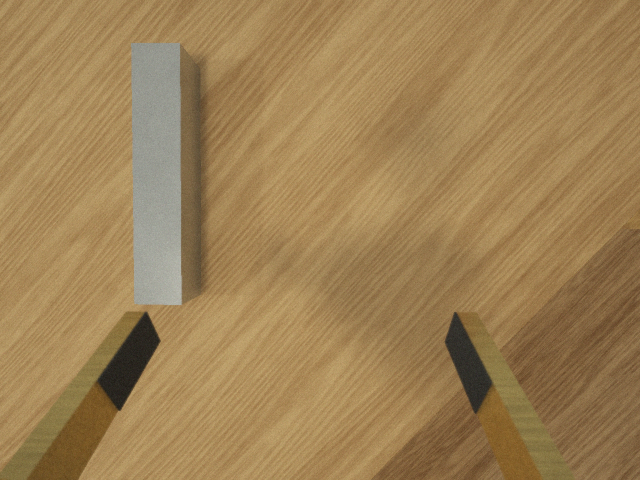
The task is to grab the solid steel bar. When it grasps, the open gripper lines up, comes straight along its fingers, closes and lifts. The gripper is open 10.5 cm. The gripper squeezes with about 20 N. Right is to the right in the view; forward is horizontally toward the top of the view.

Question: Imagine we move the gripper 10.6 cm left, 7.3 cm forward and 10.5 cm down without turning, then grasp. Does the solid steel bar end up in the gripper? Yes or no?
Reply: Yes

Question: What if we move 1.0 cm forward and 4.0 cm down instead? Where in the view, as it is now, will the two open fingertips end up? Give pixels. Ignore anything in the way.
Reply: [202, 280] and [414, 279]

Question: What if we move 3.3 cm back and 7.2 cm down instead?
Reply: [225, 340] and [397, 340]

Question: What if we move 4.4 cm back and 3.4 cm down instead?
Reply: [197, 393] and [417, 395]

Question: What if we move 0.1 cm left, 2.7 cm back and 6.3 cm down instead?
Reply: [217, 335] and [398, 335]

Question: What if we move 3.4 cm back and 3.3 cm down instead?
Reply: [197, 373] and [417, 374]

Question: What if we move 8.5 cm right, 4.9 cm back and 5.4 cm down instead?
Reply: [369, 381] and [564, 382]

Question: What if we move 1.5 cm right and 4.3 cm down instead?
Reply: [233, 298] and [442, 298]

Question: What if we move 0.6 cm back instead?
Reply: [154, 341] and [448, 342]
